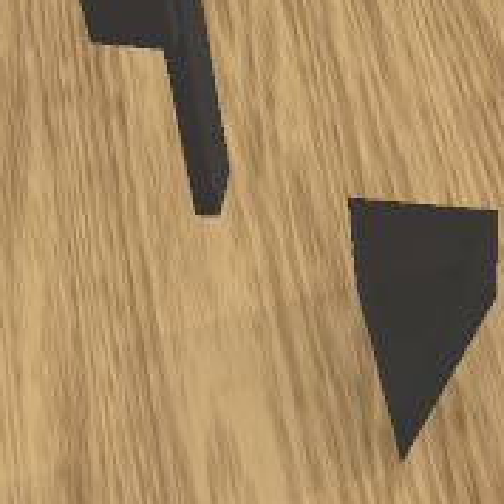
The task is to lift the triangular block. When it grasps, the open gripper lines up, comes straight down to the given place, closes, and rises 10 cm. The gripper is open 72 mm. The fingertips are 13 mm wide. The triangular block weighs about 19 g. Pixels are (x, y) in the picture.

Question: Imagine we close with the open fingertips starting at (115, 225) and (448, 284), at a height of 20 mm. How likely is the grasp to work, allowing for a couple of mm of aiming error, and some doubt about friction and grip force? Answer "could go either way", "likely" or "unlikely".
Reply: unlikely
